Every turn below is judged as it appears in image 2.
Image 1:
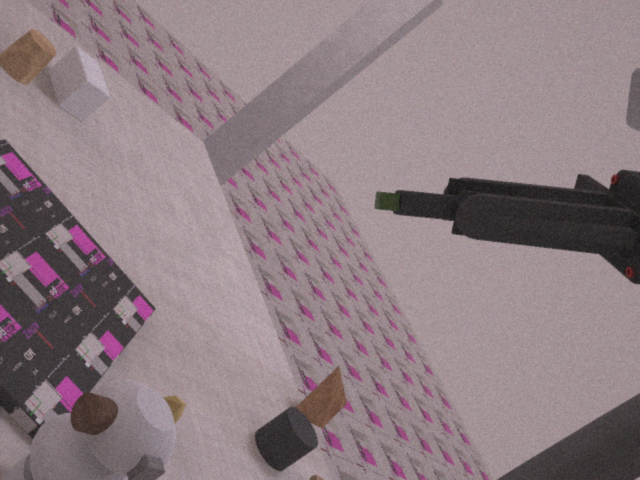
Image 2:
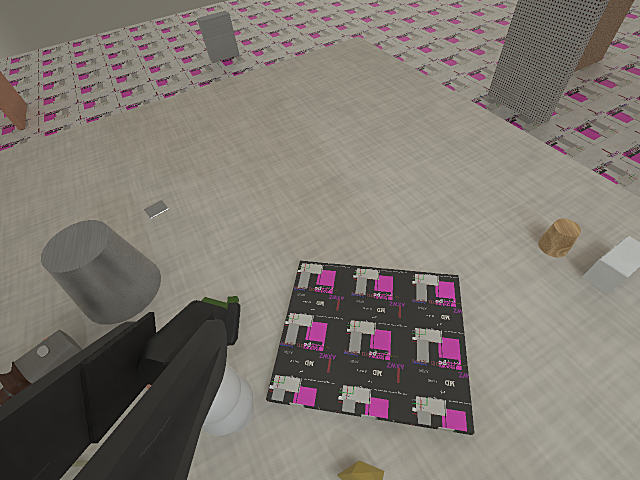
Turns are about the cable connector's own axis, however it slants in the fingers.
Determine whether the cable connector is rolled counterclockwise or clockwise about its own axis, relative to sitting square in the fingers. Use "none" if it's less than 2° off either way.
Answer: clockwise

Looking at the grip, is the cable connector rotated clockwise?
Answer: yes

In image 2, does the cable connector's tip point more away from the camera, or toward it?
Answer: away
